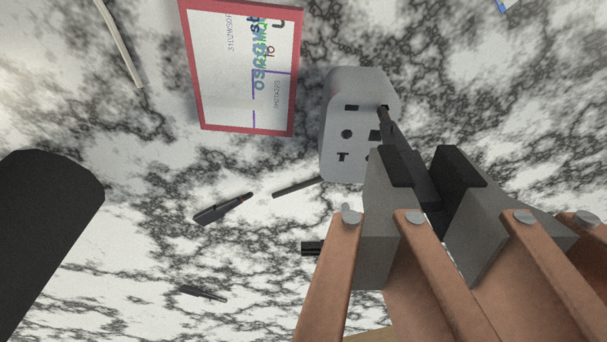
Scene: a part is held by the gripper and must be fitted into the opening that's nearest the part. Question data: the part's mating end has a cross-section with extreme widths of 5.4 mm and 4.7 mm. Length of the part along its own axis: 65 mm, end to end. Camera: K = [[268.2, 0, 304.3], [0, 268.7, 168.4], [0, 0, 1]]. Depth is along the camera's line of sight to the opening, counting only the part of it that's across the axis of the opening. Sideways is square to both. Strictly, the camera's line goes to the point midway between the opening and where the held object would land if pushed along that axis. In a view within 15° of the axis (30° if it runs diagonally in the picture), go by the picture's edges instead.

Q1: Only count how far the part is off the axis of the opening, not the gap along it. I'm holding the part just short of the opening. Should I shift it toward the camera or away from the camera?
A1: I should shift it away from the camera.

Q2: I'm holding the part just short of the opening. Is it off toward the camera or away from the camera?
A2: It's off toward the camera.

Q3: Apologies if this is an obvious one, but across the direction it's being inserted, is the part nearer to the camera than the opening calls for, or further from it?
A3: nearer

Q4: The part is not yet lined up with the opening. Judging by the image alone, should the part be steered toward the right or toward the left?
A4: Toward the right

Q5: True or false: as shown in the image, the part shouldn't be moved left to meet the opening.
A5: True

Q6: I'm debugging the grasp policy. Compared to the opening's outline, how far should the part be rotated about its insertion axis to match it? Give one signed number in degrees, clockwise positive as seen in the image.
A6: 12°

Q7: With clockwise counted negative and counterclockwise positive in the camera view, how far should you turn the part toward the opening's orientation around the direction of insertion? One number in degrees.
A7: -12°

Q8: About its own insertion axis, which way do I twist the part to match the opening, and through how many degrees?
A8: Clockwise, through 12 degrees.
